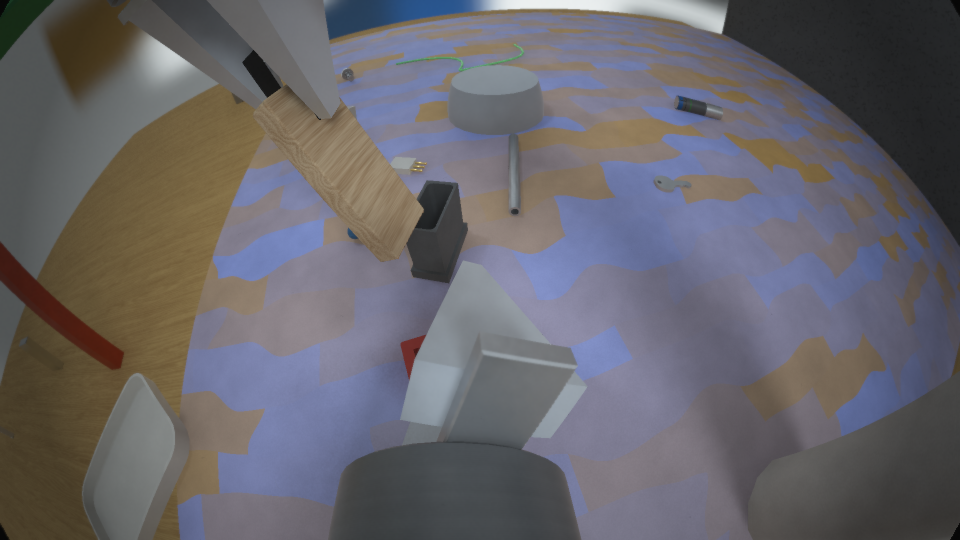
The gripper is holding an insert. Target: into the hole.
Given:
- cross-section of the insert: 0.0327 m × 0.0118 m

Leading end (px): (404,235)
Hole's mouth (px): (430,204)
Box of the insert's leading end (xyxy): [383, 212, 423, 261]
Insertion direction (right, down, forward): [0.06, 0.60, 0.80]
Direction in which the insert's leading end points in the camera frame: [0.46, 0.63, 0.63]
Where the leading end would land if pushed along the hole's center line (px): (408,249)
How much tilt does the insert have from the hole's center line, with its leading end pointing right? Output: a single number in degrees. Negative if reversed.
20.6
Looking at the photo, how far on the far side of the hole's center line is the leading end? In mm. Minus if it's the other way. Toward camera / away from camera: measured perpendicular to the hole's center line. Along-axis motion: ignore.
-29.1
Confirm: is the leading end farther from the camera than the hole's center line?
No
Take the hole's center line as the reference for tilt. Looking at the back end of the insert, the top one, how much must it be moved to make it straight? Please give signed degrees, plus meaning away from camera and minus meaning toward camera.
-15.2°
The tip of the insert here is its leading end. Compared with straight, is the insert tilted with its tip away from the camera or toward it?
It's tilted with its tip toward the camera.
